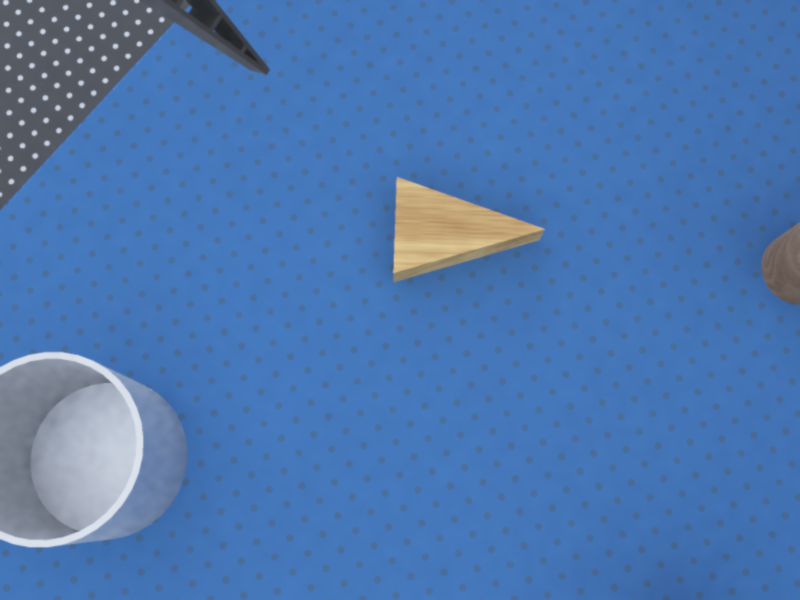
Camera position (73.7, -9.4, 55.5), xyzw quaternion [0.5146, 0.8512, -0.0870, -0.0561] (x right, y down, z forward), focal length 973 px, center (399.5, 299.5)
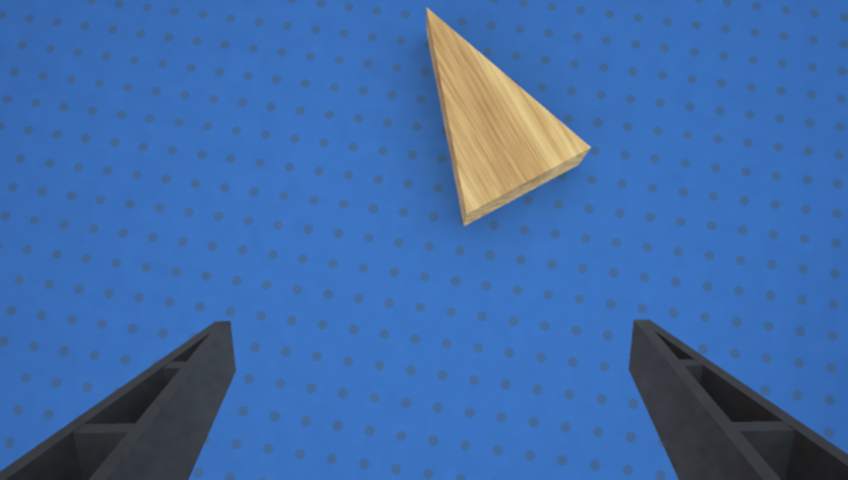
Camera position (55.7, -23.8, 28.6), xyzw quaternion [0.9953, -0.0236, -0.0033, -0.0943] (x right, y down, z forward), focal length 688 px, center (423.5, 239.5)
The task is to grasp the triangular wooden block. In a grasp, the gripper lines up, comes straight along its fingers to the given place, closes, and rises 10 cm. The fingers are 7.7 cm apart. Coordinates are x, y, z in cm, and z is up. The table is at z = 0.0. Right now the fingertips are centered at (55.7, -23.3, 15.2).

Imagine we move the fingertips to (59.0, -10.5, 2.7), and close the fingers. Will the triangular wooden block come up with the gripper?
No

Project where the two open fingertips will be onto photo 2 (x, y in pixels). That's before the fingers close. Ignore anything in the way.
(403, 35) and (592, 33)

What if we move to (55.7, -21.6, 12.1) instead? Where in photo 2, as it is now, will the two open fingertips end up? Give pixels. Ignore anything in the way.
(269, 277) and (587, 276)

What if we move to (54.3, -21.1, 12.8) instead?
(201, 258) and (532, 256)

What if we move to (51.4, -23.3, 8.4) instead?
(153, 361) and (417, 360)

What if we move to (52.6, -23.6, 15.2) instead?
(74, 369) and (472, 368)

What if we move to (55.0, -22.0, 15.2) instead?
(199, 279) and (589, 277)

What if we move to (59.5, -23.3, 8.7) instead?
(432, 348) and (702, 346)

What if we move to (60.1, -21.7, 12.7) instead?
(450, 271) and (783, 270)

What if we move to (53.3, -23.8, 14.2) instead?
(131, 379) and (504, 377)
